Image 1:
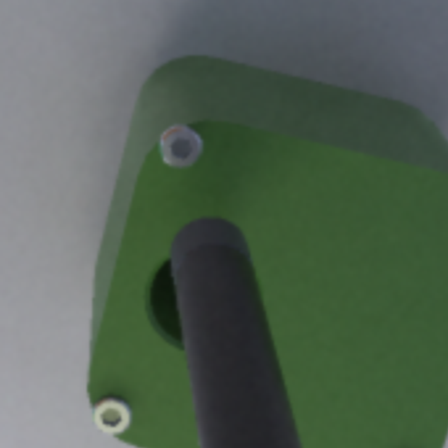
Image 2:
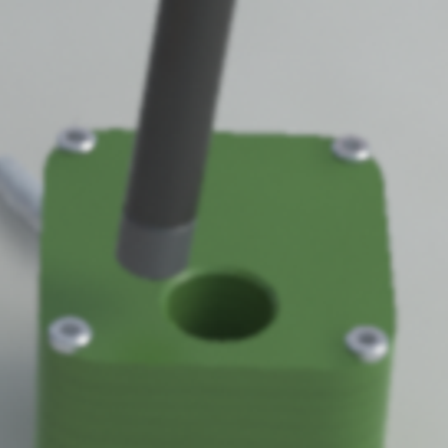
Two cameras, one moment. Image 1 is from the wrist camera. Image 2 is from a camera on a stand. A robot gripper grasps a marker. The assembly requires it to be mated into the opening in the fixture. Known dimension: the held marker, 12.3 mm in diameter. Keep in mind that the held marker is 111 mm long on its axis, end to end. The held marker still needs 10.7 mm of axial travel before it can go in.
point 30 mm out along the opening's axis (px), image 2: (229, 160)
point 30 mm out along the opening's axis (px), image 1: (213, 370)
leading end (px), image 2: (150, 262)
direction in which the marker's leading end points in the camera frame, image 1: [-0.04, -0.42, 0.91]
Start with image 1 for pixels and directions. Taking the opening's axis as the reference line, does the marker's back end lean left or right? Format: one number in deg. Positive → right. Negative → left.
+1
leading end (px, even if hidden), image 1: (208, 249)
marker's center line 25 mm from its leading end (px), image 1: (224, 325)
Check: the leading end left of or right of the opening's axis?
right
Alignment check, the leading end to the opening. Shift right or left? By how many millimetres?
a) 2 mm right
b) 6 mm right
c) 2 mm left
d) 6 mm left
c
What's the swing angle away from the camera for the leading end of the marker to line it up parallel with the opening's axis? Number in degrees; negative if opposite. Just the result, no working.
+7
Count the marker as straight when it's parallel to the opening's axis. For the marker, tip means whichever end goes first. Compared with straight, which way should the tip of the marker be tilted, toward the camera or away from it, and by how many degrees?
Away from the camera, 7°
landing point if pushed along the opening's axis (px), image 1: (205, 228)
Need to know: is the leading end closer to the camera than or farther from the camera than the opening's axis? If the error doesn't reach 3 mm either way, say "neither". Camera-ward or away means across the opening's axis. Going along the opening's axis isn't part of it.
closer
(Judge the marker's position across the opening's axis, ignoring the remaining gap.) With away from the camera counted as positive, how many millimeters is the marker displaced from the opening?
-12 mm
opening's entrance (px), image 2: (220, 303)
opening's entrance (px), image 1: (203, 298)
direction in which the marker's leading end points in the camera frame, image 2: [-0.14, 0.87, 0.47]
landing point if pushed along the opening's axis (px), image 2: (148, 312)
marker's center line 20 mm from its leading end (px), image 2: (168, 161)
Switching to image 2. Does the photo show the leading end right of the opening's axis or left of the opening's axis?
left
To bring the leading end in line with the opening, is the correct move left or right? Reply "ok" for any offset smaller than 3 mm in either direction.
right
